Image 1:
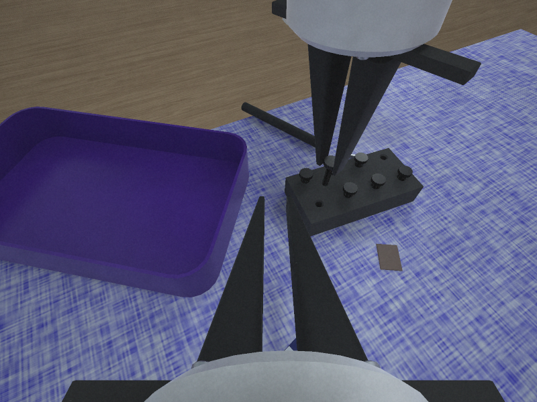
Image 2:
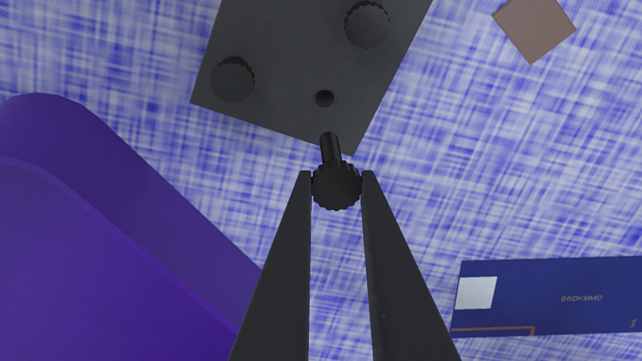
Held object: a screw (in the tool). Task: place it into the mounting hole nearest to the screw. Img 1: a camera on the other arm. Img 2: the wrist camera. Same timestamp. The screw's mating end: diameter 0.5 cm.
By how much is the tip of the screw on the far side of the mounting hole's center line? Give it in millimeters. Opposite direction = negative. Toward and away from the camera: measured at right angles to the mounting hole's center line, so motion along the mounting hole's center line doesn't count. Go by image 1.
1.2
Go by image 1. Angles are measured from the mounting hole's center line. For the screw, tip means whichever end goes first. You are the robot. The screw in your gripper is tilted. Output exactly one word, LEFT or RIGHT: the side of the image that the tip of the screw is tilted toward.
LEFT
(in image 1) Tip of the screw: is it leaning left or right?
Left.
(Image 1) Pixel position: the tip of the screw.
(324, 183)
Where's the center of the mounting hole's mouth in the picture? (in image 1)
(319, 203)
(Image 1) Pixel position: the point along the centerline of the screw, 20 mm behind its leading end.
(330, 165)
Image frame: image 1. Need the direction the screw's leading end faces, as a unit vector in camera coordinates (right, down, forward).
[-0.06, 0.60, 0.80]
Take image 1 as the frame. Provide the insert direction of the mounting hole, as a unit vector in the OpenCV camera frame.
[-0.01, 0.59, 0.81]
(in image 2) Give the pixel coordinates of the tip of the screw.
(328, 139)
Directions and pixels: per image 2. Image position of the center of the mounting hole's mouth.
(324, 100)
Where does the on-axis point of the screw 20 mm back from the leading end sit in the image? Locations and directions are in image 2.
(335, 178)
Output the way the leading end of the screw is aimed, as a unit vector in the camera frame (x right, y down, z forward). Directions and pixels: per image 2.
[-0.07, -0.52, 0.85]
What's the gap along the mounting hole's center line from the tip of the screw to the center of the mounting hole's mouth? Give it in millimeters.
24.8 mm
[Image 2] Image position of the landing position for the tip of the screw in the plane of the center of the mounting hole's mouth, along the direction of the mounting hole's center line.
(324, 96)
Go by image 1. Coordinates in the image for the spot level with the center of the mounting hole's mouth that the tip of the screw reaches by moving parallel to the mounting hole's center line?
(319, 202)
